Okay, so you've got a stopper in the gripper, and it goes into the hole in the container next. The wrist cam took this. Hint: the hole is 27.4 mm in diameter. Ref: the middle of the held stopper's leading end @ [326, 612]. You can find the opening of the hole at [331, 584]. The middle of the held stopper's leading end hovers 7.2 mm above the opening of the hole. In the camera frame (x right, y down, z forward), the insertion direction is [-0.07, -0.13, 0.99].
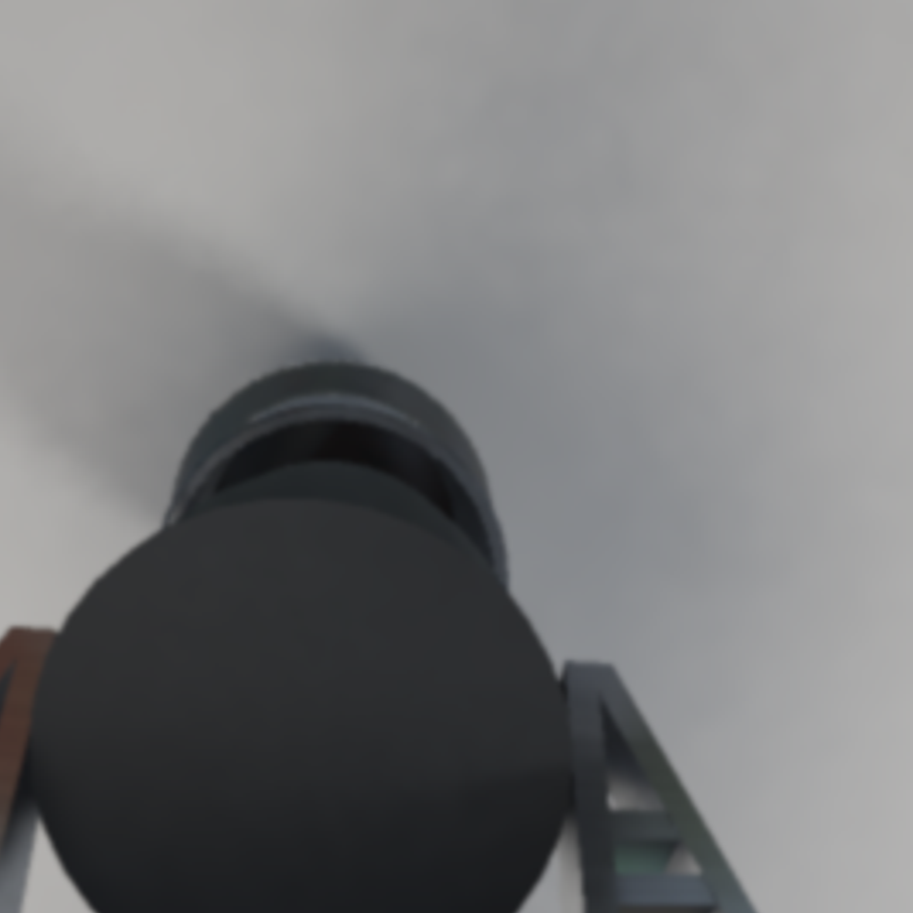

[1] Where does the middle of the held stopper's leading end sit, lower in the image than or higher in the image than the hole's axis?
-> lower
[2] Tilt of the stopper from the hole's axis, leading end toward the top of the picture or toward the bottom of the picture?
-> up
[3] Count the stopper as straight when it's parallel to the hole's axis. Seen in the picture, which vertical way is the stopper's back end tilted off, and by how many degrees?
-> Down, 3°
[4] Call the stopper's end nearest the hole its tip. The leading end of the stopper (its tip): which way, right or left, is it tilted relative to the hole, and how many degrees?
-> Right, 2°
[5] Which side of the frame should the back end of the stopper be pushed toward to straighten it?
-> Right
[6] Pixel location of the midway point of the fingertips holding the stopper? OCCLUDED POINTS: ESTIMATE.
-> [308, 671]
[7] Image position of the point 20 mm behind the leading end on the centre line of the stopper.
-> [312, 689]
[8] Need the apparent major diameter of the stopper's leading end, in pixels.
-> 301 px
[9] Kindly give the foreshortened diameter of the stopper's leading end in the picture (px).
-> 290 px
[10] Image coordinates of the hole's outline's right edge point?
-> [494, 582]
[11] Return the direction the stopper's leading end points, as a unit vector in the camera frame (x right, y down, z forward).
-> [-0.03, -0.17, 0.98]
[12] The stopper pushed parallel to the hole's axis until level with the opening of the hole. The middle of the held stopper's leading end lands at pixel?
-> [327, 595]
